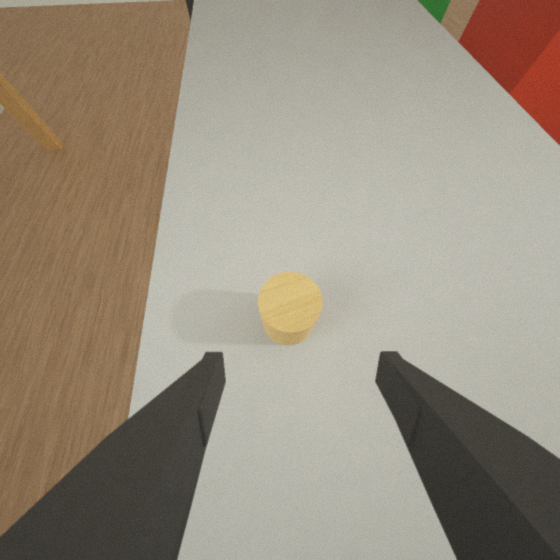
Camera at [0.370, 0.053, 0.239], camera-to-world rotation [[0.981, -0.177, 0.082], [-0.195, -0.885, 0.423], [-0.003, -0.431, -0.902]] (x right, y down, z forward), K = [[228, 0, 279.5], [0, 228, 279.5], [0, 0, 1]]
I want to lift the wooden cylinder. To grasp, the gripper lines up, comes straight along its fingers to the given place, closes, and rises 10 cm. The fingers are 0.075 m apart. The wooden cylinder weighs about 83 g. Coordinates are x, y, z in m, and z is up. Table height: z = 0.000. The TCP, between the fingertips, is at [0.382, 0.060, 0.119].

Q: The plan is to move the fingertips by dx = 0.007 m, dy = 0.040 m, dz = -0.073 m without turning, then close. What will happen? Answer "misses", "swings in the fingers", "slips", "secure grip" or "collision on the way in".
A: secure grip

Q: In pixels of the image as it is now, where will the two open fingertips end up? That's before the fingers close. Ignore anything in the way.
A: [247, 323] and [334, 323]

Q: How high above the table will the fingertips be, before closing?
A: 0.047 m

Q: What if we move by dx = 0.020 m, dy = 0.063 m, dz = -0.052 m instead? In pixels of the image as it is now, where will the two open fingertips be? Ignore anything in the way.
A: [256, 287] and [347, 287]

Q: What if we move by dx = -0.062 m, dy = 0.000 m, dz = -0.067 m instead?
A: [160, 392] and [262, 392]
